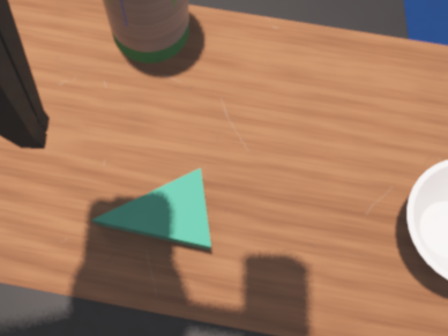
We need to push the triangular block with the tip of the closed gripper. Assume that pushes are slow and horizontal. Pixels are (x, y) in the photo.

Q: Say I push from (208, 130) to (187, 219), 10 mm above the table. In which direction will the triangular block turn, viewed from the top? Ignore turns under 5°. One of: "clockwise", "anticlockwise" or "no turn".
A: clockwise
